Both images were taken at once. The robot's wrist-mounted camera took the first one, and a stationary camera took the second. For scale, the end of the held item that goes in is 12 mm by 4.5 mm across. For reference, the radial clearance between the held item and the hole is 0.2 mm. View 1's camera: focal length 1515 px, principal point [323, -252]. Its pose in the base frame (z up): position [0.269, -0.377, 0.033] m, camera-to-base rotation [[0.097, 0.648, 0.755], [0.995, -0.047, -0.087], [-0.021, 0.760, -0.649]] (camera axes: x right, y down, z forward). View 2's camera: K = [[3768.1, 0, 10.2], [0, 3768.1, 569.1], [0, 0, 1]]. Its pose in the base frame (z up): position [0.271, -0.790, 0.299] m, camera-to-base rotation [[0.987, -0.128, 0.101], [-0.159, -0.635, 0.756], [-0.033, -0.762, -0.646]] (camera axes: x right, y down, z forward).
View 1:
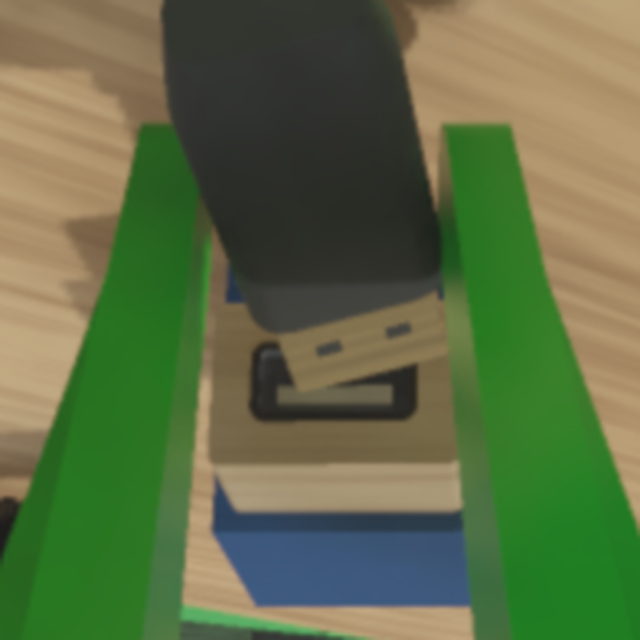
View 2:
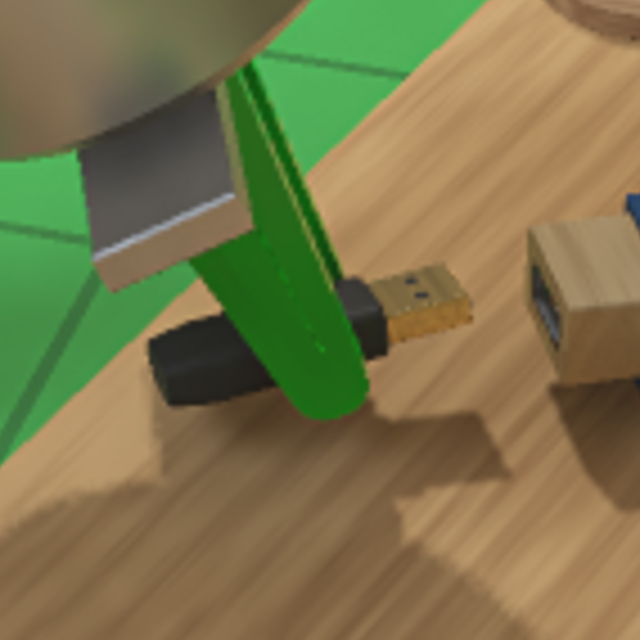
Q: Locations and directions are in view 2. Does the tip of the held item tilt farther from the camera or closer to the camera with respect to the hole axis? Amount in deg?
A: closer, 1 deg
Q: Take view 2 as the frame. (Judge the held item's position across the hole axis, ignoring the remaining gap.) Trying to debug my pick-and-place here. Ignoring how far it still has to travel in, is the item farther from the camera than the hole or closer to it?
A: Farther
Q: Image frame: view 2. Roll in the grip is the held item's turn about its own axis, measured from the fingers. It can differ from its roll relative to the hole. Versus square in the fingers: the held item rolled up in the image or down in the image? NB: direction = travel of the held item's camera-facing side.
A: up
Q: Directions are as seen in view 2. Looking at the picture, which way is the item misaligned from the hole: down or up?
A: Up
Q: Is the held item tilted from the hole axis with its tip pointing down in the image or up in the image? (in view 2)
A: up
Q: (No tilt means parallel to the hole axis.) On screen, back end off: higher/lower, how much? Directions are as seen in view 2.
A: Lower, 8°
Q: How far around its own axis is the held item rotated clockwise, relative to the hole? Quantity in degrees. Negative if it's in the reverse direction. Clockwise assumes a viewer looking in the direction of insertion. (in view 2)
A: -13
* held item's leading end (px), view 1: [368, 347]
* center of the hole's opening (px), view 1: [333, 380]
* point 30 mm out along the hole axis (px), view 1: [293, 235]
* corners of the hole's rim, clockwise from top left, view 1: [261, 351], [407, 349], [408, 410], [258, 412]
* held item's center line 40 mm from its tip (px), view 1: [272, 33]
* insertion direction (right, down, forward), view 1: [0.10, 0.65, 0.76]
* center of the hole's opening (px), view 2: [546, 305]
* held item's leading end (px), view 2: [458, 292]
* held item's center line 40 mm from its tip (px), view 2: [178, 368]
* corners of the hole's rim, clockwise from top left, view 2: [535, 264], [559, 317], [557, 346], [533, 293]
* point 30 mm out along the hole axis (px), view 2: [331, 332]
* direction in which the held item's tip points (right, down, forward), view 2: [0.96, -0.27, 0.07]
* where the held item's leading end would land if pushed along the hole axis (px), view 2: [539, 282]
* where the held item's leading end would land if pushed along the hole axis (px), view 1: [378, 395]
